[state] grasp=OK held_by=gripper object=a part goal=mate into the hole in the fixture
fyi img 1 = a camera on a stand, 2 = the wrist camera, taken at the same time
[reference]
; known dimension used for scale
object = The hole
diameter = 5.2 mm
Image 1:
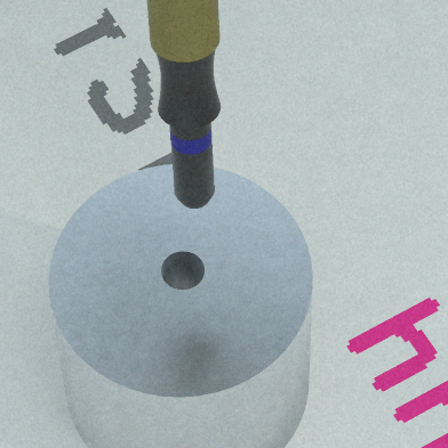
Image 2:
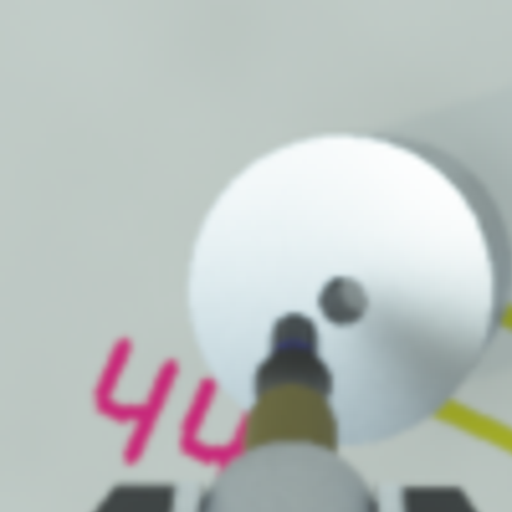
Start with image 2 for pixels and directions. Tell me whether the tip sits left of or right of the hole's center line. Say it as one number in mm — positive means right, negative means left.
-1.6

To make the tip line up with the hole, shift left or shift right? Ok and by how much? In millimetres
1.6 mm right

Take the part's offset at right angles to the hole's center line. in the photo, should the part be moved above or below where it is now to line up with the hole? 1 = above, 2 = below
1

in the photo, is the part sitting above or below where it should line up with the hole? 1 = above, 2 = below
2

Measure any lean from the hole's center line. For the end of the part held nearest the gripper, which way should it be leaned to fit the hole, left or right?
left

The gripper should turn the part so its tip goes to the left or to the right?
So the tip goes to the right.

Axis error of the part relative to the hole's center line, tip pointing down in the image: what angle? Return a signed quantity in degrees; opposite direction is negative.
-12

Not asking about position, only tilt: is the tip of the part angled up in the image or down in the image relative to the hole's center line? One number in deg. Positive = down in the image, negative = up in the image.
-12
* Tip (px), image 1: (195, 198)
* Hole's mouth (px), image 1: (182, 270)
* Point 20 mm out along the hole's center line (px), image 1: (177, 187)
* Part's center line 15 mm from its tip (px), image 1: (188, 101)
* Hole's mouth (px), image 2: (342, 300)
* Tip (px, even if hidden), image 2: (294, 331)
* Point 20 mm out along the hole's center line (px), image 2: (306, 323)
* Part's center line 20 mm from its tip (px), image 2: (291, 410)
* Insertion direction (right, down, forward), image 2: [0.10, 0.06, 0.99]
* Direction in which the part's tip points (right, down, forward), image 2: [-0.08, -0.15, 0.99]
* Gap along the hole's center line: 17.7 mm
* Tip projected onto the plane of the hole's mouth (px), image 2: (327, 310)
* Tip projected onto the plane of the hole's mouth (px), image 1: (198, 271)
